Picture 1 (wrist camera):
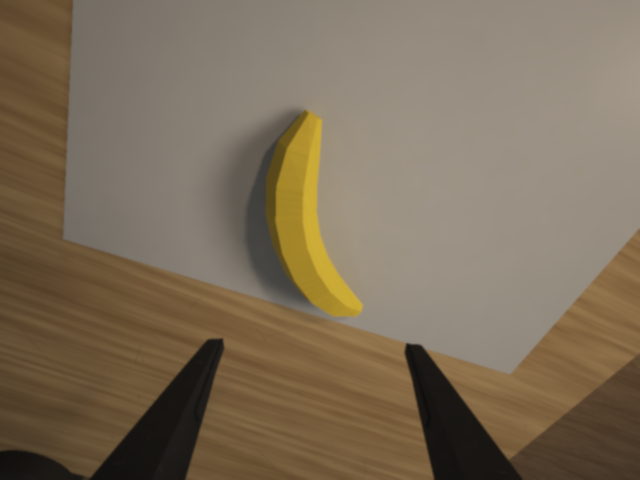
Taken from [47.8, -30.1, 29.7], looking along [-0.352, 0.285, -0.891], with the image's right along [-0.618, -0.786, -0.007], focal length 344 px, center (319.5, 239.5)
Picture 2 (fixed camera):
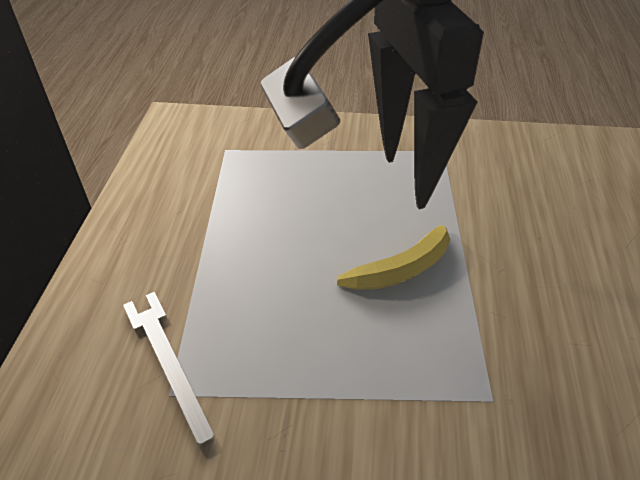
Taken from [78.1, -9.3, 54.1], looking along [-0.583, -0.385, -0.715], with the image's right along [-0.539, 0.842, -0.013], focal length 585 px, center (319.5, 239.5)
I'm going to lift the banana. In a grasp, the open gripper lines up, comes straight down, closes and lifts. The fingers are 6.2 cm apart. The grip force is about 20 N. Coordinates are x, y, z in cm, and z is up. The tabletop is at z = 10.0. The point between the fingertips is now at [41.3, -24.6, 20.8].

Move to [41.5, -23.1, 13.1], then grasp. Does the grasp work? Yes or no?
No

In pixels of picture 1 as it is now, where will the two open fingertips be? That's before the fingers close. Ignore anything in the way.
[236, 252] and [348, 255]
